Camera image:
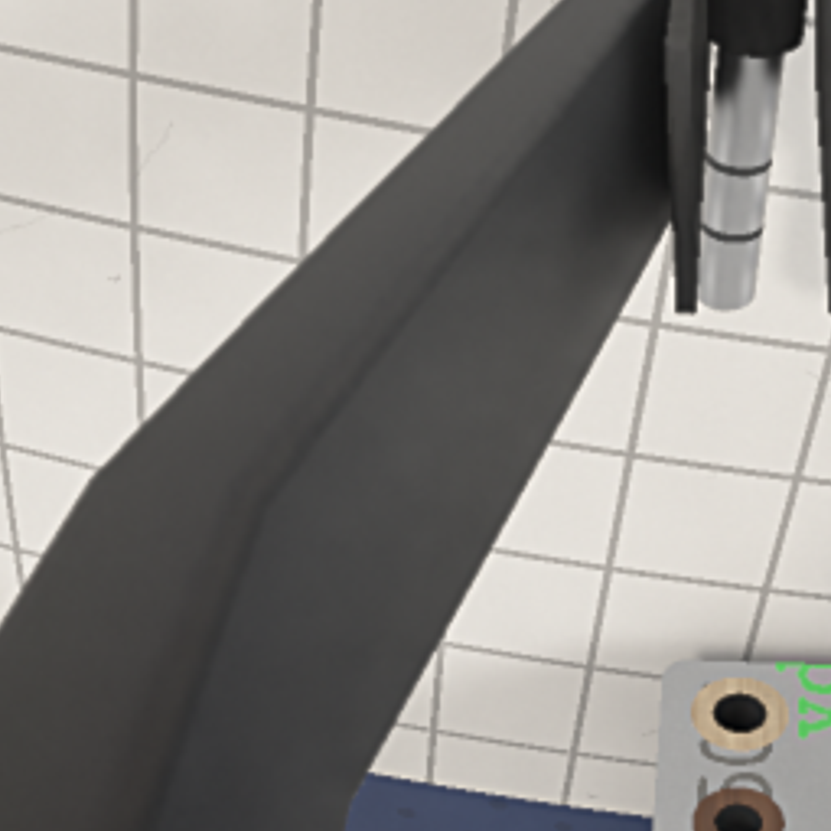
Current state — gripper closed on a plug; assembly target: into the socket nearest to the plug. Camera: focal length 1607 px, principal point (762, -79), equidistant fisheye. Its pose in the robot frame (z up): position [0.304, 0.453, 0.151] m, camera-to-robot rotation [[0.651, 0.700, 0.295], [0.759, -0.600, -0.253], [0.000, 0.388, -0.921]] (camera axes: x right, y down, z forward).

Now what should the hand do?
Tilt the plug's back end 3 degrees left, pivoting on its tip. Shift the plug 4.4 mm right and 3.5 mm to the far side. Then slide it straight in.
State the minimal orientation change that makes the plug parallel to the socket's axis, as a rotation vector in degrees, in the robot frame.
[0, 0, 3]
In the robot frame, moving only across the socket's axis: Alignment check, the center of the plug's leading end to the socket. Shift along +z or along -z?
-z
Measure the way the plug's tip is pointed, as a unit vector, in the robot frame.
[0.69, -0.73, 0.01]
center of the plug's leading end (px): (722, 299)
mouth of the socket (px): (739, 713)
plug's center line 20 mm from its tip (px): (742, 127)
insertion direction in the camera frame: [-0.05, 0.92, 0.39]
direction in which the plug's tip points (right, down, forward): [-0.10, 0.92, 0.38]
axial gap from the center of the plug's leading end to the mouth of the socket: 69.8 mm
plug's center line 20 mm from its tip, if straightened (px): (730, 127)
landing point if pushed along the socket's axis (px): (704, 731)
